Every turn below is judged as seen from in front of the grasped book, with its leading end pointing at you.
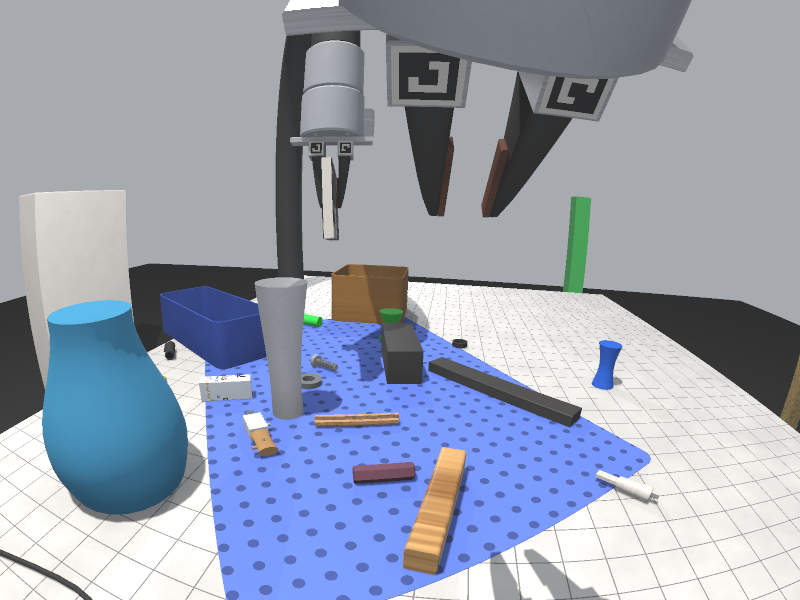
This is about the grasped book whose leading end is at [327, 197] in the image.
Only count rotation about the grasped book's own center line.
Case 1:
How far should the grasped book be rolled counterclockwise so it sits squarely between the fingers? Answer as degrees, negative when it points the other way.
-2
